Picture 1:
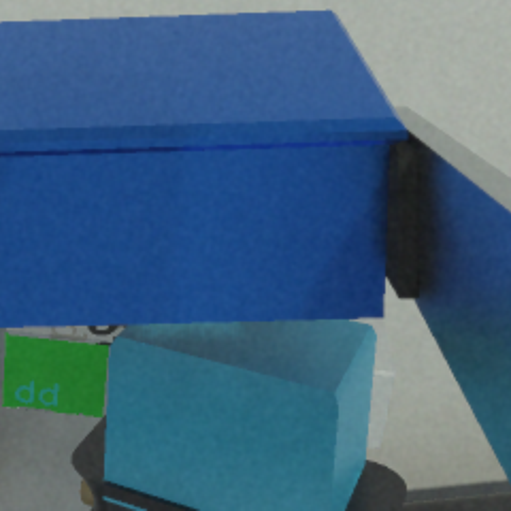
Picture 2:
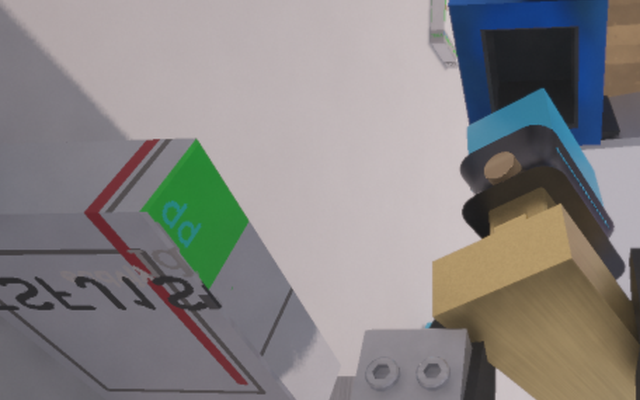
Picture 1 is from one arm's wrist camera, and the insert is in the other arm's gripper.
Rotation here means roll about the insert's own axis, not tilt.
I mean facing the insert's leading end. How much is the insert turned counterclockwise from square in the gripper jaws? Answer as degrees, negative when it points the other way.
-25
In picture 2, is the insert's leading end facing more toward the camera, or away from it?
Away
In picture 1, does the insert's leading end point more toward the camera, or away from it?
Toward
